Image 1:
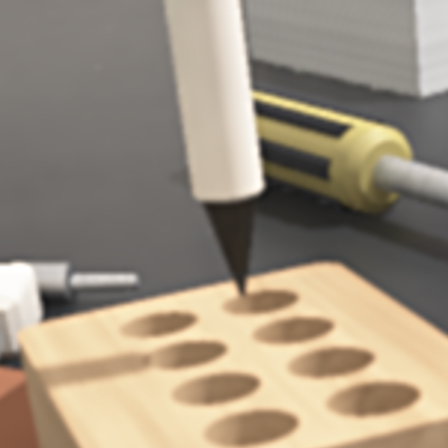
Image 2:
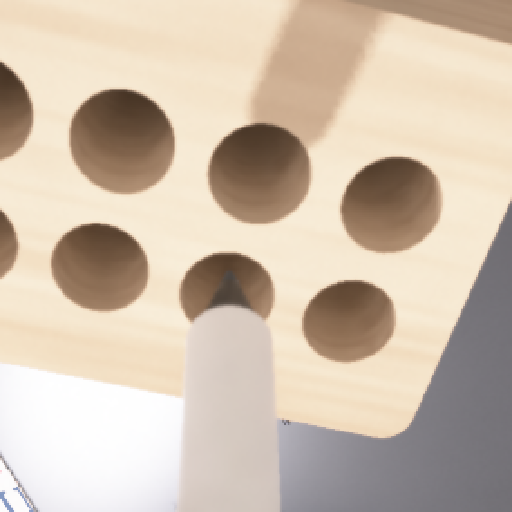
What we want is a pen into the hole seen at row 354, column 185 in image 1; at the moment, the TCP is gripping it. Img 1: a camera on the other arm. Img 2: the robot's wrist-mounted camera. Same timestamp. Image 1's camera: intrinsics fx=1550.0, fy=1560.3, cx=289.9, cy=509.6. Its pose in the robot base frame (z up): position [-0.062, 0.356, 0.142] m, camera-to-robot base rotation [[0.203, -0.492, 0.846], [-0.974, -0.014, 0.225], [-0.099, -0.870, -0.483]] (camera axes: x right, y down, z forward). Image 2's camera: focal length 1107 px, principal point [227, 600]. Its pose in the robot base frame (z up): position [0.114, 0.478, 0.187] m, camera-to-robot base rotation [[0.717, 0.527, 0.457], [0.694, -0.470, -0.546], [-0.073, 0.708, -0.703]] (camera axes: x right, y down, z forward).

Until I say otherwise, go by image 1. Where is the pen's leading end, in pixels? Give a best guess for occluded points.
[242, 294]
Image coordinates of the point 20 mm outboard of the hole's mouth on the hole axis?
[165, 230]
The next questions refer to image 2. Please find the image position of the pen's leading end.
[229, 274]
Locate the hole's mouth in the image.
[259, 175]
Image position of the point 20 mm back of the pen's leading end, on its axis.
[229, 361]
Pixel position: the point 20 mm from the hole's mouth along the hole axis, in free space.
[263, 253]
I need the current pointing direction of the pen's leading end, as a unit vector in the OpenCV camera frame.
[0.00, -0.72, 0.69]
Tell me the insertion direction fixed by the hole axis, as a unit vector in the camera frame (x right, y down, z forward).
[0.00, -0.72, 0.69]
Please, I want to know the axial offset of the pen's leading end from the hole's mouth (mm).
8
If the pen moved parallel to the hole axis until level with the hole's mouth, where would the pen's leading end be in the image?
[229, 243]
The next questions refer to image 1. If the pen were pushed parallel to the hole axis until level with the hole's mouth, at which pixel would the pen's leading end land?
[249, 343]
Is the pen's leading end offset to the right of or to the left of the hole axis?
Right
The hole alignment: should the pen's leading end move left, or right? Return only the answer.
Left
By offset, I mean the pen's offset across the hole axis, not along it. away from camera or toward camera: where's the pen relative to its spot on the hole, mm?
away from camera, 1 mm
